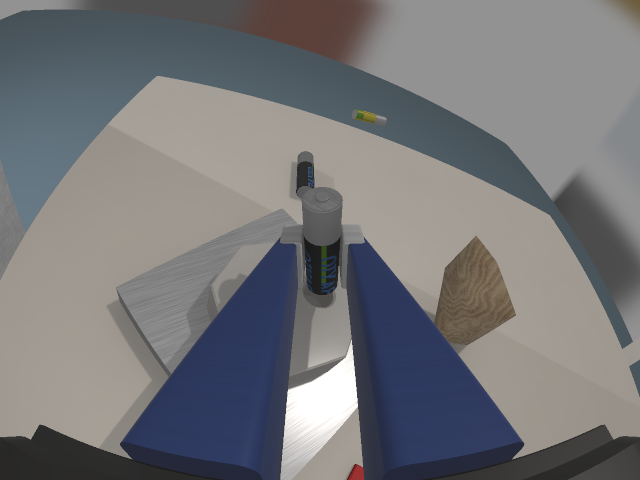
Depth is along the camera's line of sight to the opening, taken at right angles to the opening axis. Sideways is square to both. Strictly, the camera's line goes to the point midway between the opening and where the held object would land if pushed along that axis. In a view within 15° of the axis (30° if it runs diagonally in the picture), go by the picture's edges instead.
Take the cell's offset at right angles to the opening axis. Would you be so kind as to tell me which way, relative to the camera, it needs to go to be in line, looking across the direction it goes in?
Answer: Toward the camera

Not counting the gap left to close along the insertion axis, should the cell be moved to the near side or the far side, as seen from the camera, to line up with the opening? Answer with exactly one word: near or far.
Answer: near

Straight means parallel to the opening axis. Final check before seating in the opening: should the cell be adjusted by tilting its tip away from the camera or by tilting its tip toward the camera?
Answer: It should be adjusted by tilting its tip 11° toward the camera.

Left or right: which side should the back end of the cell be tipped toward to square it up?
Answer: Right

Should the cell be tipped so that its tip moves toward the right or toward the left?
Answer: Its tip should move toward the left.

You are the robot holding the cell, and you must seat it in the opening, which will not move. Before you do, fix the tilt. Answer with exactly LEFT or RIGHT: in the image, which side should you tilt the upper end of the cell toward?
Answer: RIGHT
